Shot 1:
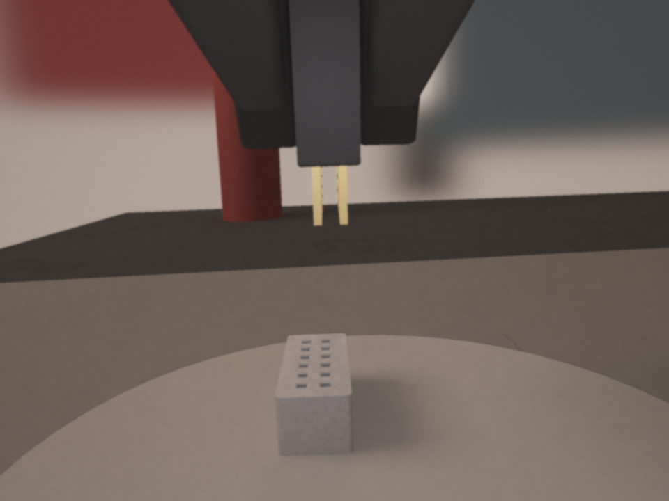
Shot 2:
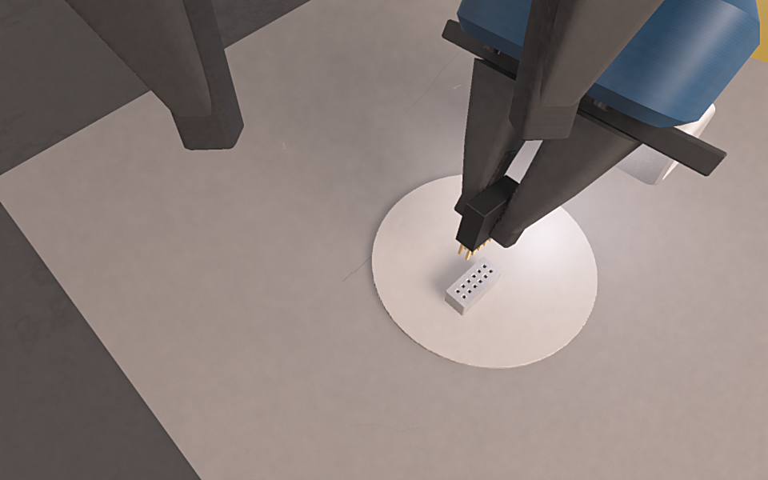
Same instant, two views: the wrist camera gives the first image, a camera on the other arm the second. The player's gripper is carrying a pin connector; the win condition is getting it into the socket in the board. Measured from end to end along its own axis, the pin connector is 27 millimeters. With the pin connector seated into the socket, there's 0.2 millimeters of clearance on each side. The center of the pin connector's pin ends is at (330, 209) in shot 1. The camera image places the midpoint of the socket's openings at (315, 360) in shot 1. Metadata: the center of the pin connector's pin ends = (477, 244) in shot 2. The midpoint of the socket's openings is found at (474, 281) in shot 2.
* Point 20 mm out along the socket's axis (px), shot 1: (309, 240)
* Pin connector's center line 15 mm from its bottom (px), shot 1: (327, 106)
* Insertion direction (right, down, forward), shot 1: [0.03, 0.98, 0.19]
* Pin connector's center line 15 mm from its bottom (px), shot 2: (487, 218)
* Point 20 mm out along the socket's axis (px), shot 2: (481, 257)
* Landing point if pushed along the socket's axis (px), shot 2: (469, 274)
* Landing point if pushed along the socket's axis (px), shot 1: (335, 361)
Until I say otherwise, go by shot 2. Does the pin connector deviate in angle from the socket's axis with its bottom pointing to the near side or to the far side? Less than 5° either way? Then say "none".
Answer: Near side
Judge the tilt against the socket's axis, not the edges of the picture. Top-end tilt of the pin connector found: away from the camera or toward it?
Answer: The top end is tilted 7° away from the camera.
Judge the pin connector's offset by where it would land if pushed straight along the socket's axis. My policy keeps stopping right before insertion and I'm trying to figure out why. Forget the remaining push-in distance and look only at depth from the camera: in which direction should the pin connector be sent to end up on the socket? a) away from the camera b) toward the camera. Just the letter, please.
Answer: b
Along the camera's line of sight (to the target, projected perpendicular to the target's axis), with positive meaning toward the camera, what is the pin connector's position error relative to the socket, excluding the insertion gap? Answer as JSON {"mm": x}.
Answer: {"mm": -2.3}
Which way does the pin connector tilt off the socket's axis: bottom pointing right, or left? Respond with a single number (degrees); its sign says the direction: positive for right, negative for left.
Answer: -3
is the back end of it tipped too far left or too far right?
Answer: right
